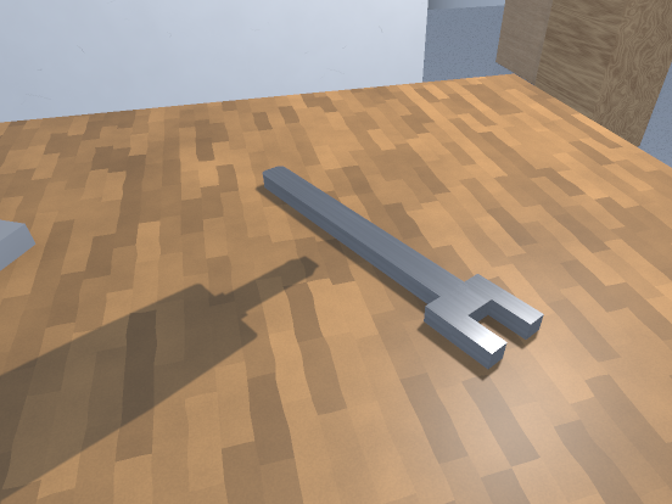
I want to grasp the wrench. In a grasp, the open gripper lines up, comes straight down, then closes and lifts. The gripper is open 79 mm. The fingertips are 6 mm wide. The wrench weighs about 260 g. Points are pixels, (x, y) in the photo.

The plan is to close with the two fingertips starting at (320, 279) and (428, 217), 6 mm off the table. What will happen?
It's held firmly, and lifts cleanly.
